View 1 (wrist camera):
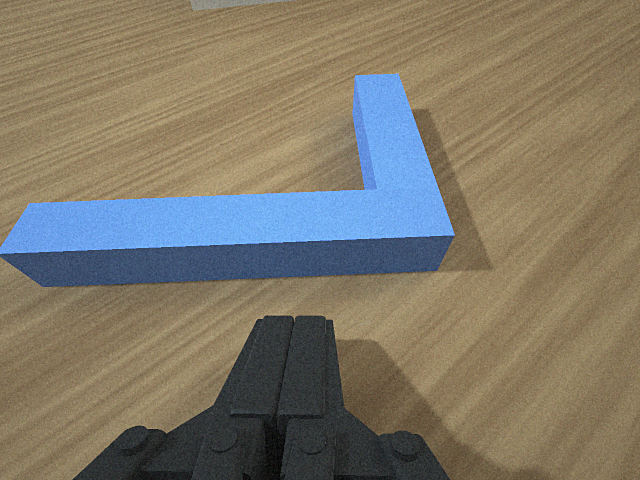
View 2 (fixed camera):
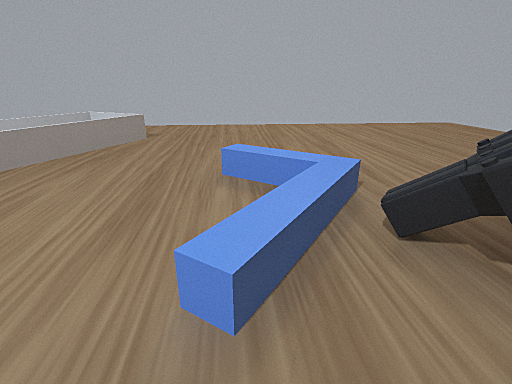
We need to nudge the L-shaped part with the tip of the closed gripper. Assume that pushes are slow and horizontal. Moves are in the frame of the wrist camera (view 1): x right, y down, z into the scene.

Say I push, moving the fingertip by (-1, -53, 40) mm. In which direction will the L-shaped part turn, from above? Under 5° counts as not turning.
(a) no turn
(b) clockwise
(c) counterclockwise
a

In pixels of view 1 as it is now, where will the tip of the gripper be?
(301, 187)

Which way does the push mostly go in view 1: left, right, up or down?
up

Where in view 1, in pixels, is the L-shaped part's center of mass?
(298, 198)

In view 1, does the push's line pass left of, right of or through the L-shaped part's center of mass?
Through it
